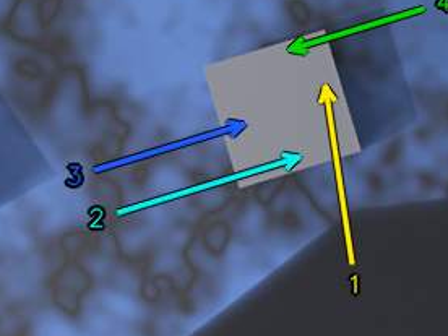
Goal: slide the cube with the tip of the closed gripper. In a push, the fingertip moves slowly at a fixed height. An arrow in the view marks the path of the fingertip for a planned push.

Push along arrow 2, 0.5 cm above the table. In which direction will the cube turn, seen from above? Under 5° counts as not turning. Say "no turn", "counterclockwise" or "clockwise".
counterclockwise
